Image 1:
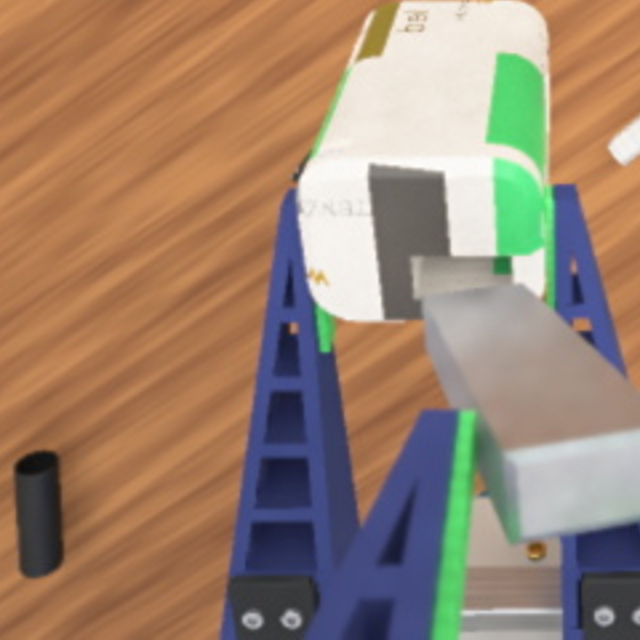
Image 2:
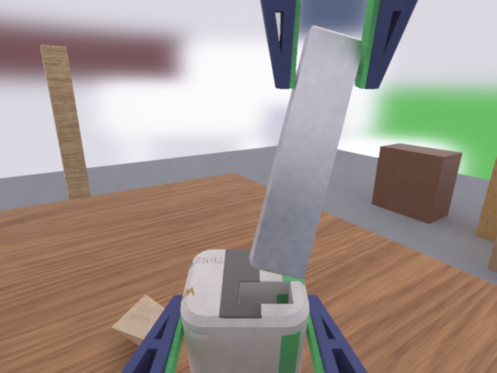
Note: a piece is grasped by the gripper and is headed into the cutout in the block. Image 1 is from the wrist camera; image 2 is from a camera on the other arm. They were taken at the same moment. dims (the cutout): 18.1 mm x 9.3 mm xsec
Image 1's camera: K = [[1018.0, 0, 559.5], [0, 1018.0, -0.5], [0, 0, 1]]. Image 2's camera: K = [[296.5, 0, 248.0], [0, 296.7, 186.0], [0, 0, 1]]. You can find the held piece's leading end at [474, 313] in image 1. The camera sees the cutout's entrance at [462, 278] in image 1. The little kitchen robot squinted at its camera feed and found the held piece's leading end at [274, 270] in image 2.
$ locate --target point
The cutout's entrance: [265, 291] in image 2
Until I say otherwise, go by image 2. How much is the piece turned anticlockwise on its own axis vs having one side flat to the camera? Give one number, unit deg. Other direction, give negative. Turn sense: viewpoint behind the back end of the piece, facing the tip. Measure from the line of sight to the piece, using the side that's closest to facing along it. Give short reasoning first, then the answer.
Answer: Across its tip, its midline runs from [252, 265] to [297, 275]
Square to the camera, that would run from [252, 263] to [298, 277]
So it's rolled about 13° anticlockwise
=> 13

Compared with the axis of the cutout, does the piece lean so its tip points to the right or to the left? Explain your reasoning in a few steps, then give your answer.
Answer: Tip at [274, 270]
50 mm back along its center line: [312, 122]
If it were straight, that would be at [283, 121]
The difference has a component of 34.7 px to the right
At about 3.53 px/mm, that's 34.7 / 3.53 = 9.8 mm
Its back end leans asin(9.8 / 50) = 11° that way, so its tip points to the left
=> left

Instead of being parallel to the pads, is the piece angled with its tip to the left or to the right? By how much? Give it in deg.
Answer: 14° left

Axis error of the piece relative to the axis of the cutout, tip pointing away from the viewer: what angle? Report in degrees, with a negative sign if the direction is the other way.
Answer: -30

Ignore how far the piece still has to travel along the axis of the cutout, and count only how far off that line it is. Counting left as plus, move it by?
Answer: 2.8 mm

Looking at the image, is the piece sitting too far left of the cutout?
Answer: No
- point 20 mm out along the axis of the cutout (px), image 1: [451, 359]
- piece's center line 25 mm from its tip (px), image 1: [499, 349]
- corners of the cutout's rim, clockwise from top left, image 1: [410, 257], [511, 256], [513, 297], [414, 299]
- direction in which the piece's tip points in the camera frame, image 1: [-0.23, 0.08, 0.97]
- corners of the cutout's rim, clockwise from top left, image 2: [239, 281], [290, 281], [293, 303], [238, 303]
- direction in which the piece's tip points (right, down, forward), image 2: [-0.25, 0.97, 0.01]
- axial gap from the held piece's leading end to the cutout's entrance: 9.7 mm
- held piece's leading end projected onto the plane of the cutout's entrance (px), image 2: [273, 291]
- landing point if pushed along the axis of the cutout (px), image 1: [478, 276]

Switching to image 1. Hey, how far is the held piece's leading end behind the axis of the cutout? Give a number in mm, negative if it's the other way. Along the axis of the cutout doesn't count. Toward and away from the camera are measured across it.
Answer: -0.8

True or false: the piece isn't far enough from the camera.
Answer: True
